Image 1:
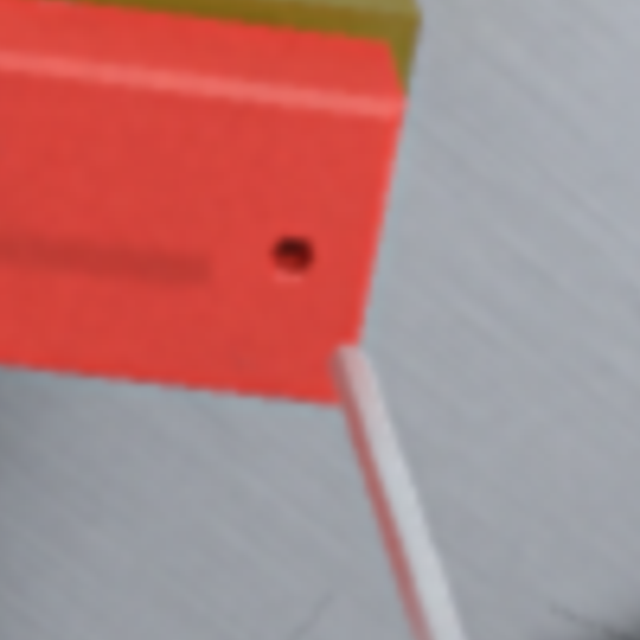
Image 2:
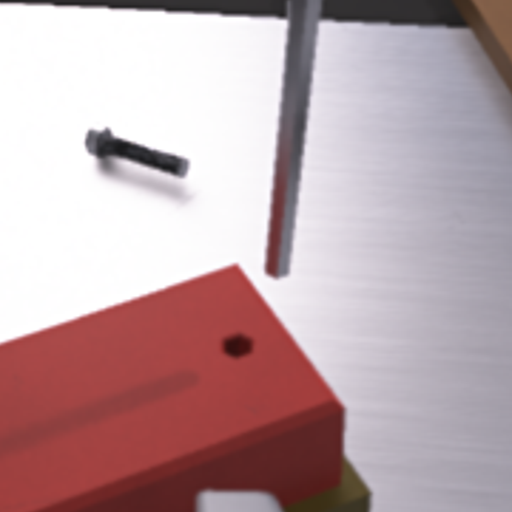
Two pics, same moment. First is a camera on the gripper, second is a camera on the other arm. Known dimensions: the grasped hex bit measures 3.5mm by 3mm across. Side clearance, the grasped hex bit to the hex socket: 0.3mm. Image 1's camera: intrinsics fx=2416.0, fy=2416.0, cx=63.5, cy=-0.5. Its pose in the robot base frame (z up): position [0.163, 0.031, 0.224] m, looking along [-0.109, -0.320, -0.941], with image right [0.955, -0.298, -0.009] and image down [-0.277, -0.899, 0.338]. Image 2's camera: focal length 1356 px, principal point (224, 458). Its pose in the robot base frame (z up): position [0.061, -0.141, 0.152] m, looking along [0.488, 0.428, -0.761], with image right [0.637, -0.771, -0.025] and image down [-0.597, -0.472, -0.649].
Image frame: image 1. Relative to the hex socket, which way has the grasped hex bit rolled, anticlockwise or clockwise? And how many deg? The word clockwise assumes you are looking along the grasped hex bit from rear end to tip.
Hard to tell from this view: probably between 20 degrees clockwise and 9 degrees anticlockwise. I'd look again from closer, or from another side.
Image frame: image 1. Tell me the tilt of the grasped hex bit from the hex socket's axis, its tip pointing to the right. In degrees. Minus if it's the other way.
-3
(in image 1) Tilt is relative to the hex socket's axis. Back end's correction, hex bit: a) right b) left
b
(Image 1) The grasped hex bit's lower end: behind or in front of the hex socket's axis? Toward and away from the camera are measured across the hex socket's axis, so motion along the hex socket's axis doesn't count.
Behind
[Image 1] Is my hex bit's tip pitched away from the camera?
No.
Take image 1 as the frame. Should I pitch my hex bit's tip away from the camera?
Yes.
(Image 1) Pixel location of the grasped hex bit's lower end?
(347, 361)
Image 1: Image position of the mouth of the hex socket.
(292, 257)
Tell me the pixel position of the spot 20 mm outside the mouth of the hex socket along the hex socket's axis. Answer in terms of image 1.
(311, 367)
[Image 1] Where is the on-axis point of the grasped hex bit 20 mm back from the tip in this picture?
(391, 495)
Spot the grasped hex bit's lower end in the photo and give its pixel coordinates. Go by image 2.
(276, 271)
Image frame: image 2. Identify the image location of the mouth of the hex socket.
(237, 345)
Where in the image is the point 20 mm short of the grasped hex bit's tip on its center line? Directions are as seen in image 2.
(291, 130)
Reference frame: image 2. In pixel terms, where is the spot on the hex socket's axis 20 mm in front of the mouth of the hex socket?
(234, 221)
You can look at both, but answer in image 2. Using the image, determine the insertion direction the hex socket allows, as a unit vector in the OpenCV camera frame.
[0.02, 0.65, 0.76]
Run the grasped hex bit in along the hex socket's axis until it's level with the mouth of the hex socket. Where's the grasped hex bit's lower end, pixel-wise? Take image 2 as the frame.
(275, 348)
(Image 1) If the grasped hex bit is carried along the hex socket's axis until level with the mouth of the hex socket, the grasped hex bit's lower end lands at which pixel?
(332, 291)
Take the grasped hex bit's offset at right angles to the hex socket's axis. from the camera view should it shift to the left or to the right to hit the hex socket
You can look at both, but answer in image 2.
to the left
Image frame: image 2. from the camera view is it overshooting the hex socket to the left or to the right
to the right
